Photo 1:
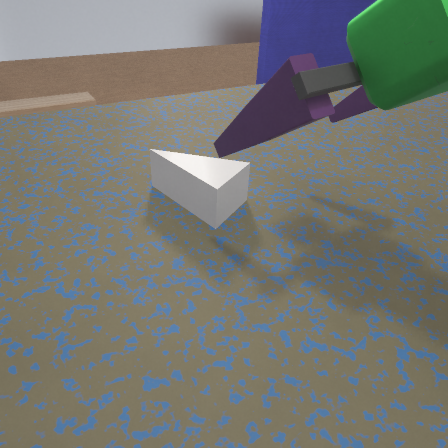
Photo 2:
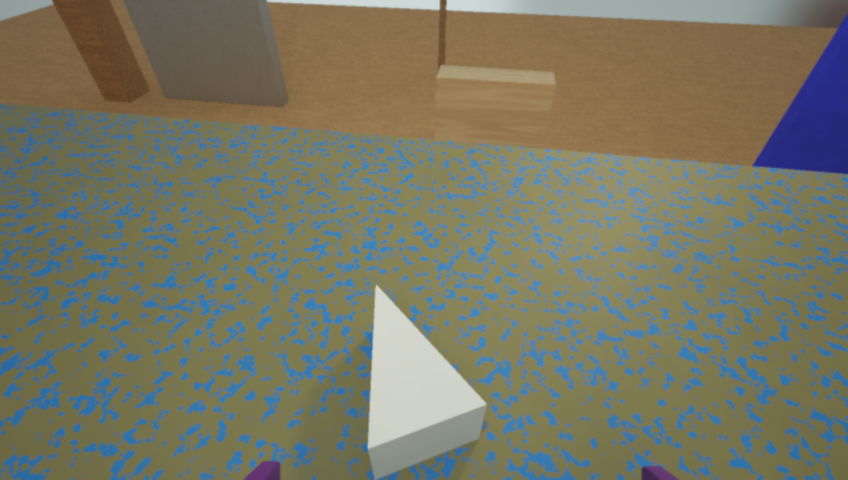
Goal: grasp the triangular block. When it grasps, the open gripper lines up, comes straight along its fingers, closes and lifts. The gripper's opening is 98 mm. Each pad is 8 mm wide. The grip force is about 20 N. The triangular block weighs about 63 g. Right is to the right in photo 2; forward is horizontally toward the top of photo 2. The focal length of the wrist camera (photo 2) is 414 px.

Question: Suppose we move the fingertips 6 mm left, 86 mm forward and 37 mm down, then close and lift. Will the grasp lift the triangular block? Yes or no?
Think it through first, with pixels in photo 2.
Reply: Open fingertips: (331, 308) and (533, 310)
Their height above the table: 41 mm
Way in: clear.
Between the pads: nothing. They close 4 mm to the side of it.
Answer: No
